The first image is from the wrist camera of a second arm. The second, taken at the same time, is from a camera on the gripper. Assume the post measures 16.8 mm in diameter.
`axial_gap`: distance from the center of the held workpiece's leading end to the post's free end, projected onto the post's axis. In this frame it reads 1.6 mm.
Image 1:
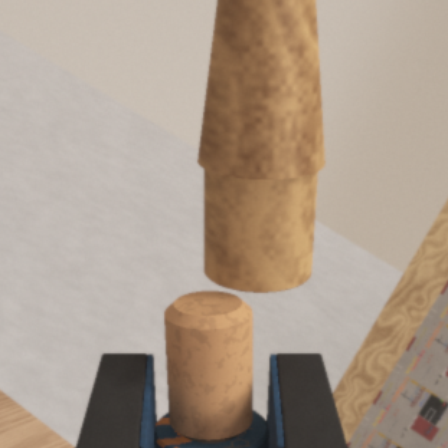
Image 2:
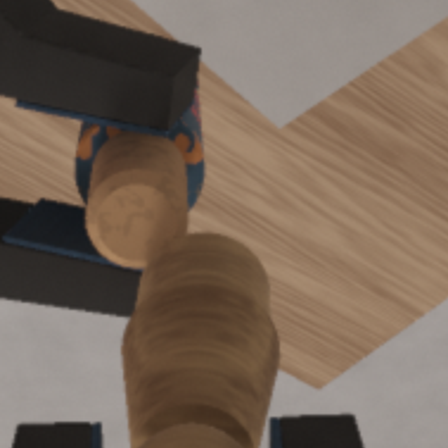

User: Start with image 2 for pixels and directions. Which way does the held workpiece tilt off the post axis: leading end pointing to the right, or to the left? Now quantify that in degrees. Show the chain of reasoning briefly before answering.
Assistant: Leading end at (204, 293)
50 mm back along its center line: (194, 442)
If it were straight, that would be at (213, 435)
The difference has a component of 19.3 px to the left
At about 7.4 px/mm, that's 19.3 / 7.4 = 2.6 mm
Its tail end leans asin(2.6 / 50) = 3° that way, so its leading end points to the right
=> 3° right

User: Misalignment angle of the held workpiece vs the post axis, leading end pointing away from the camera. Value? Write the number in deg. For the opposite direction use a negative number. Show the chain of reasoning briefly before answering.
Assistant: If it were straight, the held workpiece would be seen about 22° from end-on
It's seen about 24° from end-on
Its tail end leans 24 - 22 = 2° further from the camera, so its leading end points nearer to the camera
=> -2

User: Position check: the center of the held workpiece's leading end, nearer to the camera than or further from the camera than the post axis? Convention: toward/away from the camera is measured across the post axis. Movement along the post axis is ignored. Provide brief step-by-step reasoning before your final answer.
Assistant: Image 2: leading end at (204, 293), post at (137, 223)
Image 1: leading end at (257, 271), post at (207, 302)
Let g be the gap along the axis, d the offset away from image 2's camera, and s the offset to the right in image 2
s ≈ 10.9 mm
In image 2 it looks 10.8 mm out along the axis: 0.33 g + 0.94 d - 0.06 s = 10.8
In image 1 it looks 6.0 mm out along the axis: 0.93 g + 0.05 d + 0.37 s = 6.0
Solving: g = 1.5 mm, d = 11.7 mm
=> Further

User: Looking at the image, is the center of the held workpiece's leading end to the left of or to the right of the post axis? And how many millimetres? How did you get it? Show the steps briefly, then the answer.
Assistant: Leading end at (204, 293), post at (137, 223)
Gap along the axis ≈ 1.6 mm
Pushed straight on, it lands at (204, 290)
Its miss has a component of 66.6 px to the right
Scale that way ≈ 6.1 px/mm
Offset = 66.6 / 6.1 = 10.9 mm
=> 10.9 mm right
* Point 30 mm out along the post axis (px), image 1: (203, 144)
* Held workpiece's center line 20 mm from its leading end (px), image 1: (260, 174)
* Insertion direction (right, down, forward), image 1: [0.02, 0.91, 0.41]
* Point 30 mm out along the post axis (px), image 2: (133, 294)
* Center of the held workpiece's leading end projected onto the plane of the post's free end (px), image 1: (257, 279)
